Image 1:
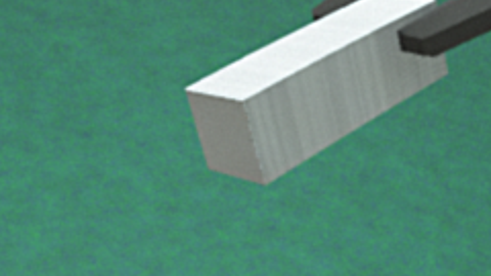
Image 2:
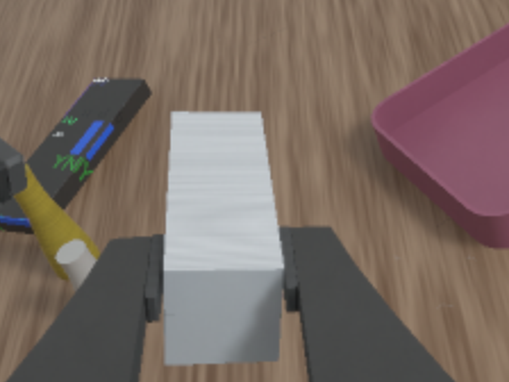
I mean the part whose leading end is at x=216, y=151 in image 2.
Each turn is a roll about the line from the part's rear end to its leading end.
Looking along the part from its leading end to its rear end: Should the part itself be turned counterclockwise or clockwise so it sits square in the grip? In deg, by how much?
Clockwise, 4°

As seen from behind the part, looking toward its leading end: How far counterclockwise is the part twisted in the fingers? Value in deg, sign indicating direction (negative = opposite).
-4

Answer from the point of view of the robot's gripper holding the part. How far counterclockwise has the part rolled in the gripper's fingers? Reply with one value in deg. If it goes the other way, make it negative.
-4
